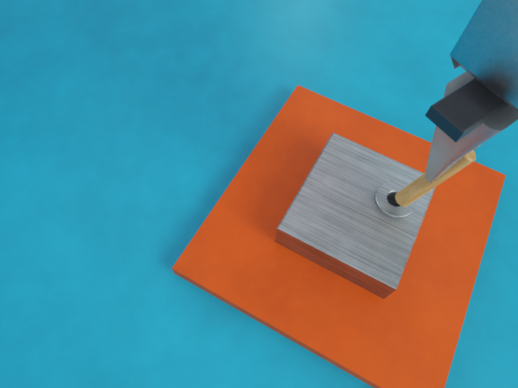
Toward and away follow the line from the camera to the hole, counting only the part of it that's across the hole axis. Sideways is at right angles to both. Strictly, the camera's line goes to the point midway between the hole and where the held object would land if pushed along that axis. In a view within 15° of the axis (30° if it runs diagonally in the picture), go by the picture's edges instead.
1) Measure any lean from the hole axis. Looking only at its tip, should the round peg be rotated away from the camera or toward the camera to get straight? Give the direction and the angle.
Away from the camera, 13.6°

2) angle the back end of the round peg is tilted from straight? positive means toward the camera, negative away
-13.6°

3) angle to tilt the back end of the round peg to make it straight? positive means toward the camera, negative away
+13.6°

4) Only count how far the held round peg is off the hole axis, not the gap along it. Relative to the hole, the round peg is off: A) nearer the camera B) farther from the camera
A

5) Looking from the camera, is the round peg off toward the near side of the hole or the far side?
Near side

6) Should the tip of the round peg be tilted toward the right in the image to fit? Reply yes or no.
yes

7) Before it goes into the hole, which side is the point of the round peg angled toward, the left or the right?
It's angled toward the left.

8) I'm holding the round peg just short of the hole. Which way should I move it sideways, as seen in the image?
Left.

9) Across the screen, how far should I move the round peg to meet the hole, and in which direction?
3.1 mm to the left

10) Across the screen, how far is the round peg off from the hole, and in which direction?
3.1 mm to the right
